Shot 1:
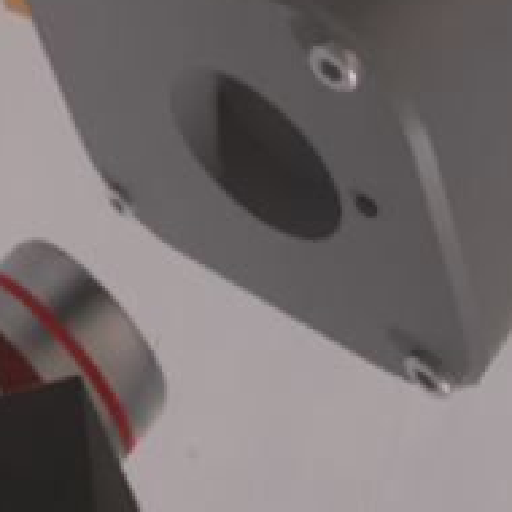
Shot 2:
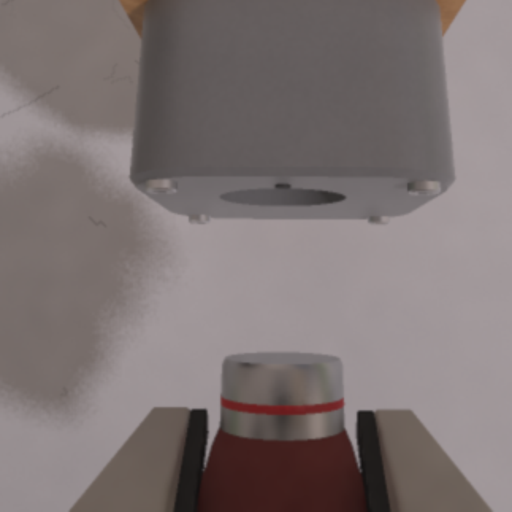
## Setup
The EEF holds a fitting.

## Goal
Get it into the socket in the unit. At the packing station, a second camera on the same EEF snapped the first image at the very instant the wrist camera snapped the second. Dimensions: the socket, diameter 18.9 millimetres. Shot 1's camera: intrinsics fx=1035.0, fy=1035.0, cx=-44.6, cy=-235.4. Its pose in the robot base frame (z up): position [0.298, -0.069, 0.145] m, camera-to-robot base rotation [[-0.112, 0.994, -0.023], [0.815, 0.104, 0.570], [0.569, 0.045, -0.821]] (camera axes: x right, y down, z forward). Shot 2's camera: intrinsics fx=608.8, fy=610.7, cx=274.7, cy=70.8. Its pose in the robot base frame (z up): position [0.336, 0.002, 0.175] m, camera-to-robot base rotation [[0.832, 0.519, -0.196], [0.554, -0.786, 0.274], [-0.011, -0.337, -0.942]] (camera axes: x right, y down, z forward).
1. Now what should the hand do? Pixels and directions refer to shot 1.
It's lined up and straight, so slide it straight in.
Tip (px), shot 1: [92, 320]
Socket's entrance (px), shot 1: [249, 153]
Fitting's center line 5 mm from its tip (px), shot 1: [50, 365]
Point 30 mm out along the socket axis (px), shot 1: [20, 396]
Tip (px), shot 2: [282, 357]
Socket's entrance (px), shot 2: [282, 198]
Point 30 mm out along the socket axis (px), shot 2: [282, 427]
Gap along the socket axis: 21.6 mm
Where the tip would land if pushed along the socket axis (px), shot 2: [282, 198]
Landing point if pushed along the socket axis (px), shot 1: [249, 153]
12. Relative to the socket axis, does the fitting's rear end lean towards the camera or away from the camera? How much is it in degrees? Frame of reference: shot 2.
0°
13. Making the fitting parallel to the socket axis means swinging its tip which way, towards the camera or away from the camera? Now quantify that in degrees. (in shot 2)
0°
